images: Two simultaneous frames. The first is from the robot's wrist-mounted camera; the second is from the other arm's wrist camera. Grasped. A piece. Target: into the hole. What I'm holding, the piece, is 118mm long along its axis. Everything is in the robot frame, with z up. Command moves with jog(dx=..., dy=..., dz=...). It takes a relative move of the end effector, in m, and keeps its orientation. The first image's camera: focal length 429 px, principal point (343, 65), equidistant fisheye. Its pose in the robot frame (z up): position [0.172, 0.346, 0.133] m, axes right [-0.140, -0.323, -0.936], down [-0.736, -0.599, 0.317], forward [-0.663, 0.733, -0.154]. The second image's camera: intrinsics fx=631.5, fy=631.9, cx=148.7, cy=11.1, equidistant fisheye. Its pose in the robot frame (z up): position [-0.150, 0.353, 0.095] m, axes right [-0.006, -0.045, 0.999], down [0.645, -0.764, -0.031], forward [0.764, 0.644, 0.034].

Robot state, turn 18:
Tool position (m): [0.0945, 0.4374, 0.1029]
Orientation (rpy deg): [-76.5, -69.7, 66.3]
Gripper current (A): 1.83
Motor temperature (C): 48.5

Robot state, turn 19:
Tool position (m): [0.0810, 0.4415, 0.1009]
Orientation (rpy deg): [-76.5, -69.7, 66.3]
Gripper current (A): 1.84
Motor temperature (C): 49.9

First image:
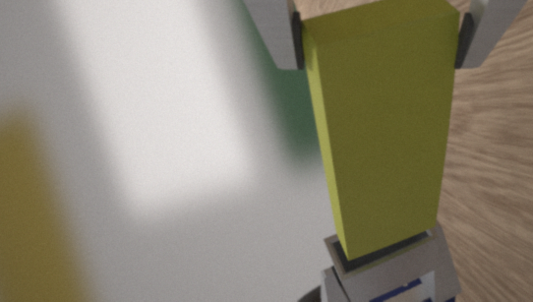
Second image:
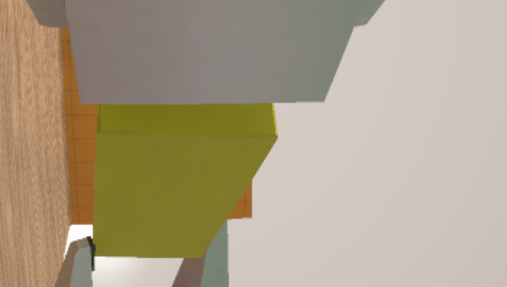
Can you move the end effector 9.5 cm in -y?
jog(dx=0.0000, dy=-0.0950, dz=0.0000)

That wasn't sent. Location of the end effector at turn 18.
[0.0945, 0.4374, 0.1029]
